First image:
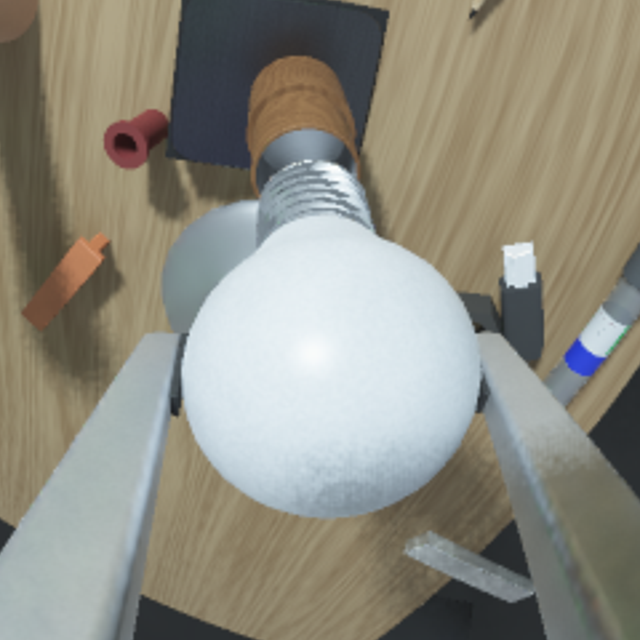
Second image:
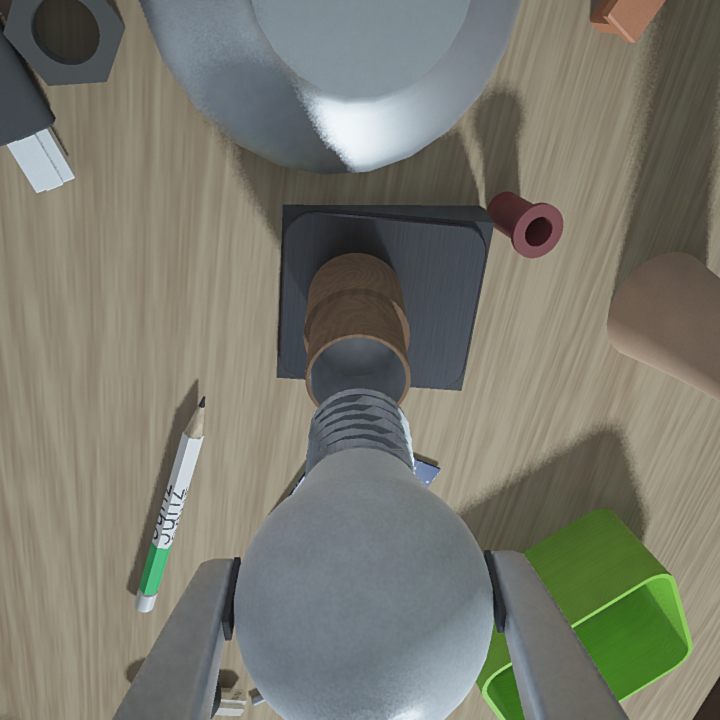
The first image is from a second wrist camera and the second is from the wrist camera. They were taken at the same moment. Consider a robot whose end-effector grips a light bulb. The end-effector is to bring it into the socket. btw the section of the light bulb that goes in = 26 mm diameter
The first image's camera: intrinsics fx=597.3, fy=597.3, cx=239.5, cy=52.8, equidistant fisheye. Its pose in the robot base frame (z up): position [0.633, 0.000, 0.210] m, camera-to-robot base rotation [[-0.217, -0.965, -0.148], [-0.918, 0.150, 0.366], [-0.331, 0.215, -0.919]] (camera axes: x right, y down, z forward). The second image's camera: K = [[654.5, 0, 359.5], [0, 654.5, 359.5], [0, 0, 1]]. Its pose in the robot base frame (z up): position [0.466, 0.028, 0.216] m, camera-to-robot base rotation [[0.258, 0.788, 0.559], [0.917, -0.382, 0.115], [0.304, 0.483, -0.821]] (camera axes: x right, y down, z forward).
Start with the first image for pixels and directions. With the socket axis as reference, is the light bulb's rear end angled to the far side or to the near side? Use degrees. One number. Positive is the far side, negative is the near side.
0
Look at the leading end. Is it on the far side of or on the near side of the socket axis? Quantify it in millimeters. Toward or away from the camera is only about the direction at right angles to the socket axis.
near side, 2.4 mm
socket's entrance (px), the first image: [306, 176]
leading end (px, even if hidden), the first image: [311, 205]
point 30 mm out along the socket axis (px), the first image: [313, 236]
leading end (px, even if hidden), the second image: [359, 428]
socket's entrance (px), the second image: [357, 380]
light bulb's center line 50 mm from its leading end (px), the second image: [363, 578]
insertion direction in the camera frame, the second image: [-0.02, -0.48, 0.88]
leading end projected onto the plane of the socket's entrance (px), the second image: [358, 387]
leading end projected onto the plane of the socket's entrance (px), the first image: [306, 168]
